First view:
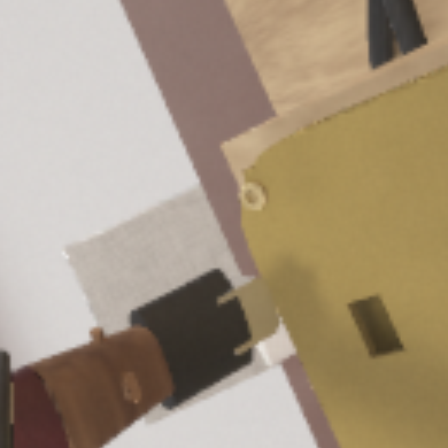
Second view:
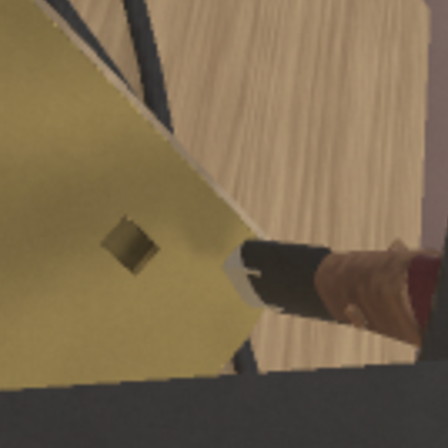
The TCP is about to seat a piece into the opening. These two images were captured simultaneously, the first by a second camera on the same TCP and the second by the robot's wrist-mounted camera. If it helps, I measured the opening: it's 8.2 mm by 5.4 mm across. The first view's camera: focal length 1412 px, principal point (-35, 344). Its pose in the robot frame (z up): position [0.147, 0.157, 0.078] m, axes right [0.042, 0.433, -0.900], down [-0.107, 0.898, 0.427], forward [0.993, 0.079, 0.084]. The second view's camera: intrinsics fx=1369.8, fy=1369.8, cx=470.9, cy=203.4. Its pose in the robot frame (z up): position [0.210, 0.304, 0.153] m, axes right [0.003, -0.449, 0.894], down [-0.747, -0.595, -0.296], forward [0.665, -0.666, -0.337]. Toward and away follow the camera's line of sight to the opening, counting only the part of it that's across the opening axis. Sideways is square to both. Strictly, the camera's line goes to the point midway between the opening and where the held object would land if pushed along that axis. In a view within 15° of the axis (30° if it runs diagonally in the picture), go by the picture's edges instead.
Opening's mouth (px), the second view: (130, 246)
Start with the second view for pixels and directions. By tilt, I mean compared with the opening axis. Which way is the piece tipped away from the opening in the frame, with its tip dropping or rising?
dropping
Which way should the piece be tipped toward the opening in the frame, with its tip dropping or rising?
rising
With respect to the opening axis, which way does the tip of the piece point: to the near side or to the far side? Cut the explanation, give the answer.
Near side
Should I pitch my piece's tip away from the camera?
Yes.
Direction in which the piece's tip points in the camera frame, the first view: [0.83, -0.42, 0.37]
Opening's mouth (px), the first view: (375, 326)
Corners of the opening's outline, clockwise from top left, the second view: (125, 214), (160, 248), (135, 276), (99, 243)
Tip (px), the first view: (263, 299)
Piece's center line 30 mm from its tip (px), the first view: (79, 400)
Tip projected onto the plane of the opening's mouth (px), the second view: (202, 250)
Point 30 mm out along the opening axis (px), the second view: (245, 321)
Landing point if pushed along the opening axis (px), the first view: (305, 272)
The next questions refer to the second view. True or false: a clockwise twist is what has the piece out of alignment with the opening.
True
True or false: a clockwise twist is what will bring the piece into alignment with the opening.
False
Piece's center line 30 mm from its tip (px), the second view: (403, 296)
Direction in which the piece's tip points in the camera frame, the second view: [-0.80, -0.07, 0.59]
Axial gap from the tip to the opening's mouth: 10.1 mm
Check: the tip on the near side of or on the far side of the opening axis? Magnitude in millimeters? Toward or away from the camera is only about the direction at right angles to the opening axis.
Far side, 10.8 mm
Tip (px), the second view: (239, 272)
